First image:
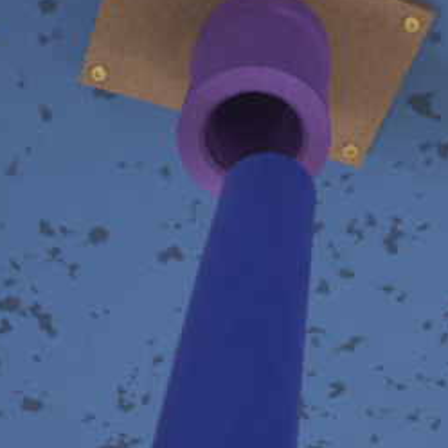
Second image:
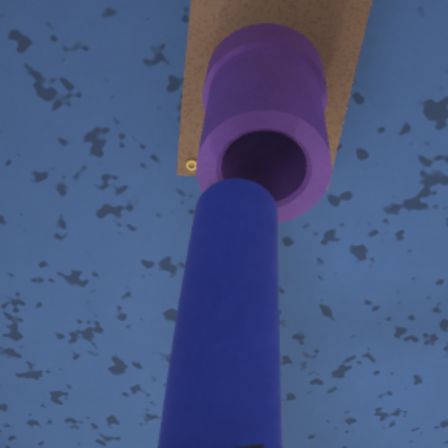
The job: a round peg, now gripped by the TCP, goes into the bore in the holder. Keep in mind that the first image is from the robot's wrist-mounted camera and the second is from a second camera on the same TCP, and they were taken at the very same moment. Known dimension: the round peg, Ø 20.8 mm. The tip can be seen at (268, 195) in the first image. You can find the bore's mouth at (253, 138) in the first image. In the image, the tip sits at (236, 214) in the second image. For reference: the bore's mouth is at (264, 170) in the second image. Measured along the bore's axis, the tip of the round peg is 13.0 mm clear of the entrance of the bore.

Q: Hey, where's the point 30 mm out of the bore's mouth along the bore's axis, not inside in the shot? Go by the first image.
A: (247, 201)
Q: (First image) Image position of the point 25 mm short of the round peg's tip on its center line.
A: (257, 256)
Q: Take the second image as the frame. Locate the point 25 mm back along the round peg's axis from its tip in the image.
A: (231, 271)
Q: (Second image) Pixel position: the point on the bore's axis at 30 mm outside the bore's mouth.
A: (263, 236)
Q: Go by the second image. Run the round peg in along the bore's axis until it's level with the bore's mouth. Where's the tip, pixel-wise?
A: (237, 187)
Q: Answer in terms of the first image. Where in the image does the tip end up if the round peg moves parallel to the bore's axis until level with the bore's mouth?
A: (270, 169)
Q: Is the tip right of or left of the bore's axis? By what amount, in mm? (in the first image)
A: 4.2 mm right
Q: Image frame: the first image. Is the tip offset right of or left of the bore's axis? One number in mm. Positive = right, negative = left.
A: 4.2
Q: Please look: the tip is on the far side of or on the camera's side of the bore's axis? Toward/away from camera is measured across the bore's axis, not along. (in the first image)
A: far side
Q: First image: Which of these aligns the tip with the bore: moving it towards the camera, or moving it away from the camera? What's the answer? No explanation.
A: towards
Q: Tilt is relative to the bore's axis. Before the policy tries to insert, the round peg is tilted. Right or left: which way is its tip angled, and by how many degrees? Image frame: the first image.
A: Right, 4 degrees
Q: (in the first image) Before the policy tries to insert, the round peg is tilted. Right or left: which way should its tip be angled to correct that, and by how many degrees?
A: Left, 4 degrees
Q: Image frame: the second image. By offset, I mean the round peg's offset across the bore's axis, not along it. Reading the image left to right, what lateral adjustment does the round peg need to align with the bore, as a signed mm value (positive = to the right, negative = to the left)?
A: +6.7 mm
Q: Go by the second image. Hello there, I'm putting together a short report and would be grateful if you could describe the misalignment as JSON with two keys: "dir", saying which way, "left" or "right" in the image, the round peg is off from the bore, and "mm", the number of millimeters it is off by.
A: {"dir": "left", "mm": 6.7}
